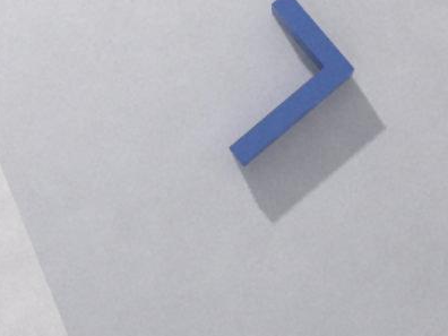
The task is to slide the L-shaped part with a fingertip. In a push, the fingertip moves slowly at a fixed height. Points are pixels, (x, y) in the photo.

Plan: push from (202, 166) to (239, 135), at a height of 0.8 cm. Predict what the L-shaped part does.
It slides along with almost no turn.
